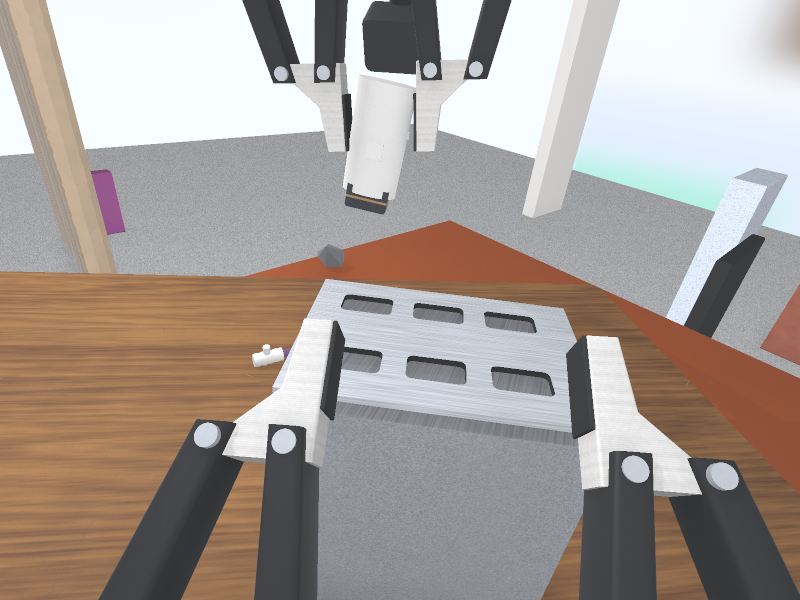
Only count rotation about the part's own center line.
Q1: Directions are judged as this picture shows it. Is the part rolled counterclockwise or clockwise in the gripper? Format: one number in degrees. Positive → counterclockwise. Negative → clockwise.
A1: 0

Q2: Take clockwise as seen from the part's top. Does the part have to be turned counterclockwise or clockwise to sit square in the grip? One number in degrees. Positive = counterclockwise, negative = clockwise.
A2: 0
